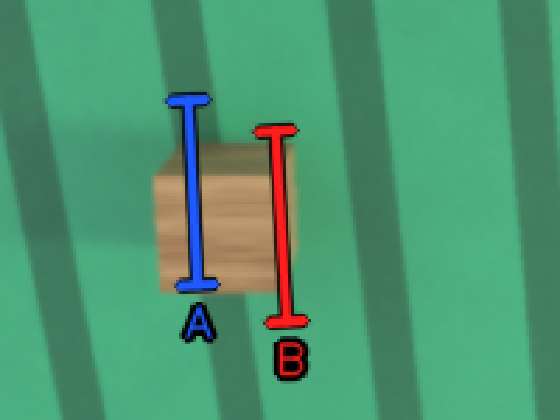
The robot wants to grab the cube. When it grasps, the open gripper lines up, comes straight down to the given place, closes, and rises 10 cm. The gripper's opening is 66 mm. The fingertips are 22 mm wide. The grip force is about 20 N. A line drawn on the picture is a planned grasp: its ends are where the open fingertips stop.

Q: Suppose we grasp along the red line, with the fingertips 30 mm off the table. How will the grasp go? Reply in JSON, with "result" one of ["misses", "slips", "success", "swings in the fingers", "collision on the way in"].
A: {"result": "success"}
